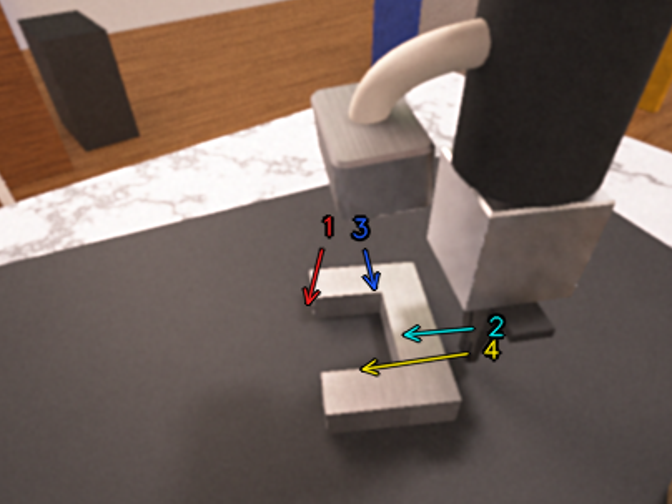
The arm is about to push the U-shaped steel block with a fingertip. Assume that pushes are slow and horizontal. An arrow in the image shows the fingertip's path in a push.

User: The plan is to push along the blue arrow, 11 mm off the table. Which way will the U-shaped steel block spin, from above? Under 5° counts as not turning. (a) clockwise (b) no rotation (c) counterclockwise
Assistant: b
